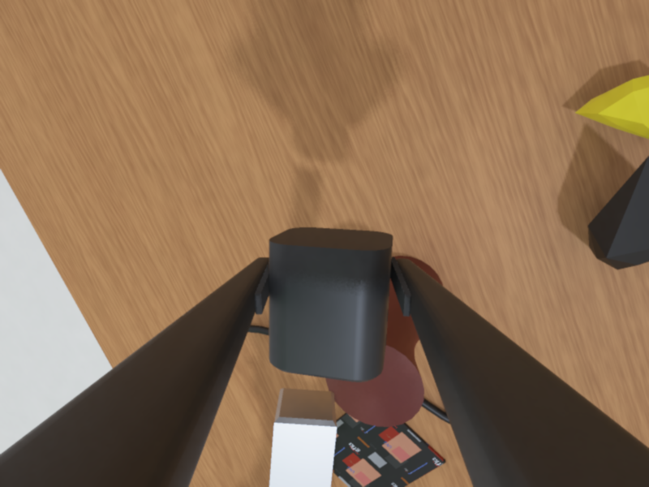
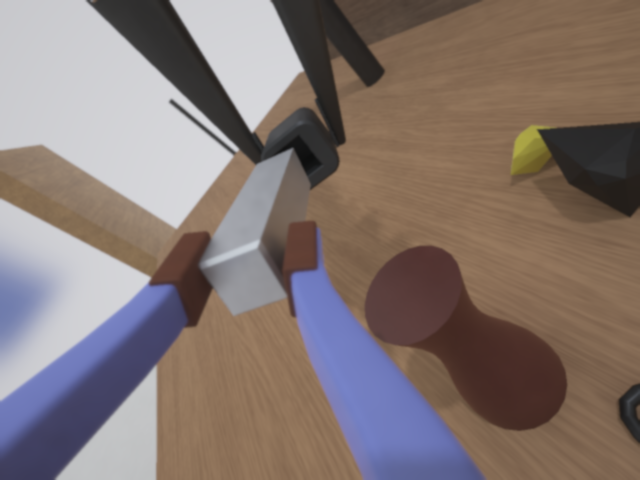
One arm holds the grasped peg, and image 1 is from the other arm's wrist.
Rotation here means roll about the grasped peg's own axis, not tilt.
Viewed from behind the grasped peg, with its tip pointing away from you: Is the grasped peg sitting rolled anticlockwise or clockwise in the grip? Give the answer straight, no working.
Anticlockwise
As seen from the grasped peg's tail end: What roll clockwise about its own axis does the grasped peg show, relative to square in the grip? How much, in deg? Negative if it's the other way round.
-18
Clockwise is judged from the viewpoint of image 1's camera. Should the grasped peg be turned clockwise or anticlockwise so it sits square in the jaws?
Anticlockwise
